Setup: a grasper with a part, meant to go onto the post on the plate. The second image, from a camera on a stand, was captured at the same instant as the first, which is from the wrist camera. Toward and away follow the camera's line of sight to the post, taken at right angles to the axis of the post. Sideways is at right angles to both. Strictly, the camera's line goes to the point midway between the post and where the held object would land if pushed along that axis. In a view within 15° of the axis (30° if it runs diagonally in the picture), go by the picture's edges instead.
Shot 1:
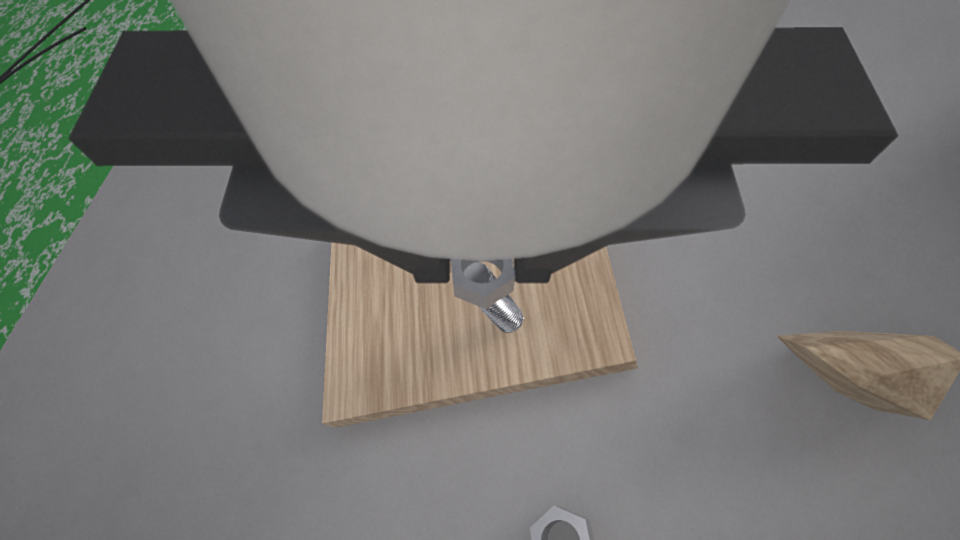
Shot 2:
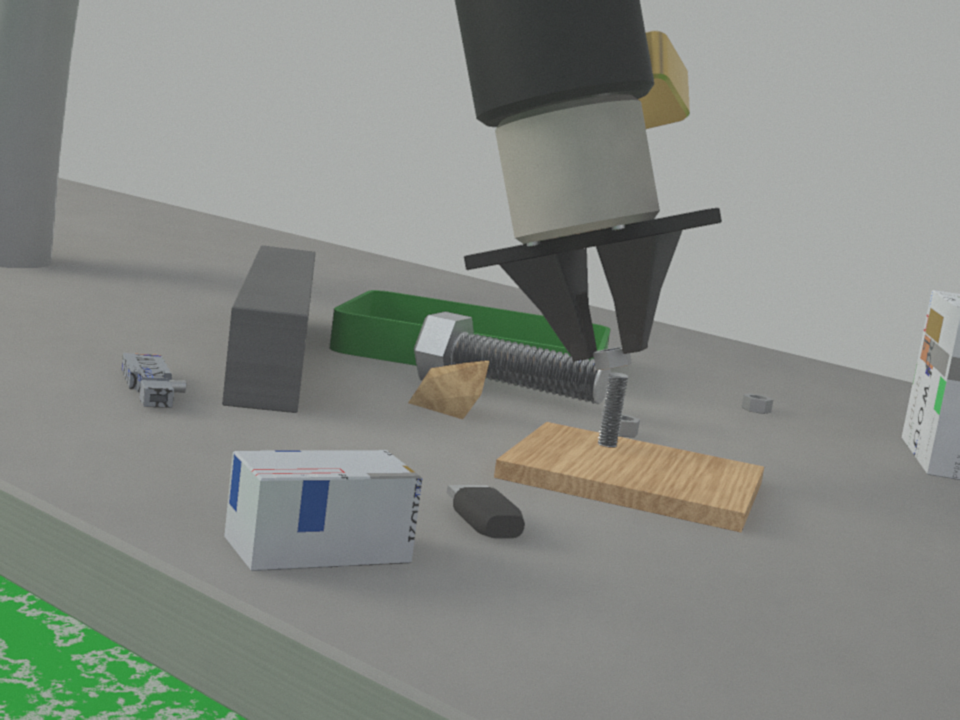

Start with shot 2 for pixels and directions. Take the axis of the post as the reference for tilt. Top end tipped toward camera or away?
away
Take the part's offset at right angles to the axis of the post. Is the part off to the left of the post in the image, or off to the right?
It's off to the left.
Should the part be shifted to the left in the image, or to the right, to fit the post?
It should be shifted to the right.
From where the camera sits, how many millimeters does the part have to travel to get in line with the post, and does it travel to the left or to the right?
2.1 mm, to the right
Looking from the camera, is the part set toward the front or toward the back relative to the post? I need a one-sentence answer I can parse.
It is set toward the back.
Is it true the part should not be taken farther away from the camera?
Yes
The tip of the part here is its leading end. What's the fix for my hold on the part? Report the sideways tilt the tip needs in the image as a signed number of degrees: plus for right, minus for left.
-19.0°
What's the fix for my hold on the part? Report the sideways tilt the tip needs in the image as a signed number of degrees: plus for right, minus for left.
-19.0°
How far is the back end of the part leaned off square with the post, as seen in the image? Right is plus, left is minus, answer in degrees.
-19.0°
